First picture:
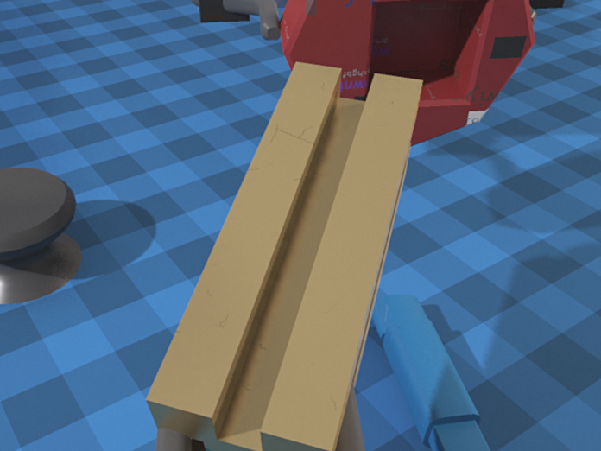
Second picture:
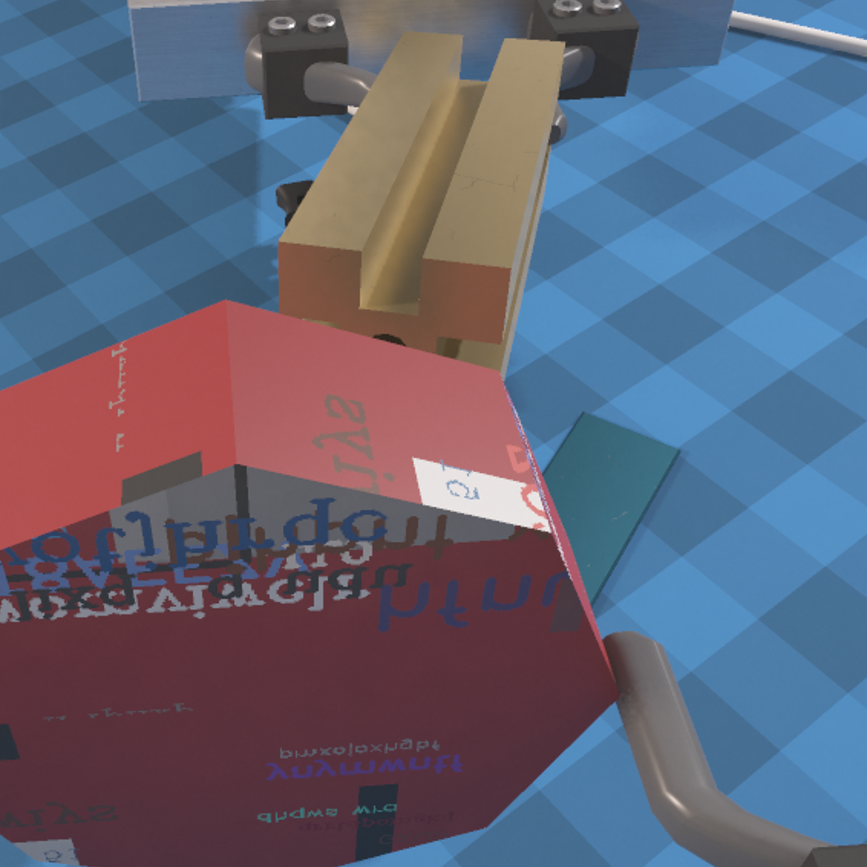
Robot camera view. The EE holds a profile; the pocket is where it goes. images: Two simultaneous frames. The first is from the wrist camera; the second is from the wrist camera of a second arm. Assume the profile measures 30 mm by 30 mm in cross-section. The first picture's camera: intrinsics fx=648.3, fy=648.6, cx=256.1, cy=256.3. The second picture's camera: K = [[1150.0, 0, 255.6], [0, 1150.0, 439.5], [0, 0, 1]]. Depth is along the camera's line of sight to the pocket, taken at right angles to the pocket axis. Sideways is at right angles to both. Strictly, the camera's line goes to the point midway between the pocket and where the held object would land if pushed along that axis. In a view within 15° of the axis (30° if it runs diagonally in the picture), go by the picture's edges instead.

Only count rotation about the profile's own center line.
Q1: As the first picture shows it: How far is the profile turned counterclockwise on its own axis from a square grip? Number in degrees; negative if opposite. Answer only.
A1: 1

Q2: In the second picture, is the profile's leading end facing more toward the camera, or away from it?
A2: toward
